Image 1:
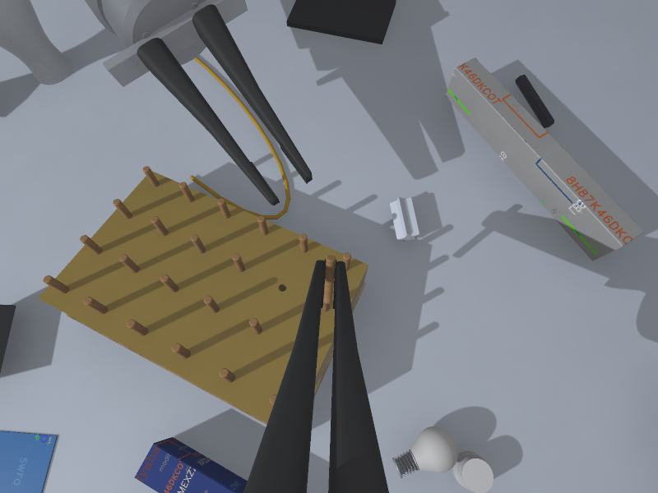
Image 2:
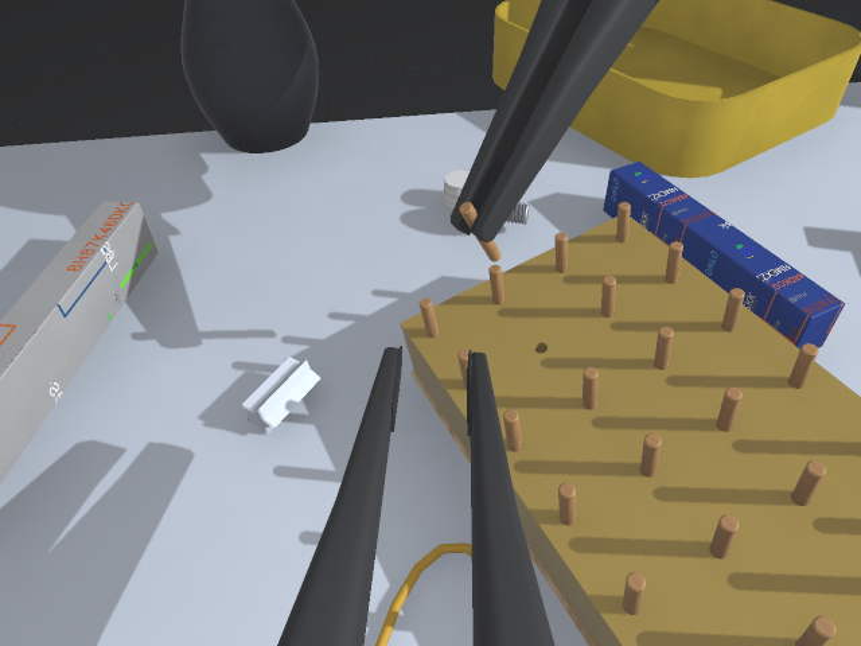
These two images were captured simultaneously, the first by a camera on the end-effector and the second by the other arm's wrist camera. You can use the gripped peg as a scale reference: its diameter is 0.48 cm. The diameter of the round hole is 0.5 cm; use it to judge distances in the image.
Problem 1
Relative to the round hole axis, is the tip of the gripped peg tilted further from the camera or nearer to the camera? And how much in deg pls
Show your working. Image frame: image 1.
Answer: If it were straight, the gripped peg would be seen about 19° from end-on
It's seen about 39° from end-on
Its back end leans 39 - 19 = 20° further from the camera, so its tip points nearer to the camera
Answer: 20° nearer
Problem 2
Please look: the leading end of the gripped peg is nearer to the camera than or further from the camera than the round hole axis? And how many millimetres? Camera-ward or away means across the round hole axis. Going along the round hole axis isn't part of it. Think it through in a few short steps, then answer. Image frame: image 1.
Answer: Image 1: tip at (327, 300), round hole at (282, 287)
Image 2: tip at (495, 256), round hole at (540, 347)
Let g be the gap along the axis, d the offset away from image 1's camera, and s the offset to the right in image 1
s ≈ 25.8 mm
In image 1 it looks -13.4 mm out along the axis: 0.37 g + 0.92 d - 0.13 s = -13.4
In image 2 it looks 35.3 mm out along the axis: 0.64 g - 0.69 d + 0.34 s = 35.3
Solving: g = 20.7 mm, d = -19.2 mm
Answer: 19.2 mm nearer
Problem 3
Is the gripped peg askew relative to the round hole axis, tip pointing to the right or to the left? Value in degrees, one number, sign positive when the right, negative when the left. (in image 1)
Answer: -4
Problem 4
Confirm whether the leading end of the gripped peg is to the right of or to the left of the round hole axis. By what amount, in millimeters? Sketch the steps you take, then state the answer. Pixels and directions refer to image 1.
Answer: Tip at (327, 300), round hole at (282, 287)
Gap along the axis ≈ 20.7 mm
Pushed straight in, it lands at (327, 312)
Its miss has a component of 41.9 px to the right
Scale that way ≈ 1.63 px/mm
Offset = 41.9 / 1.63 = 25.7 mm
Answer: 25.7 mm right
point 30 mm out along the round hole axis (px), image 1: (277, 268)
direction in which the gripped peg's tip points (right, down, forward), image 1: [-0.05, 0.74, 0.67]
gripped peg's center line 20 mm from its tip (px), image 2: (478, 228)
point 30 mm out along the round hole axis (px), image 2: (537, 290)
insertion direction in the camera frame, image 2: [0.16, 0.66, 0.73]
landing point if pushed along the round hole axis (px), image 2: (500, 294)
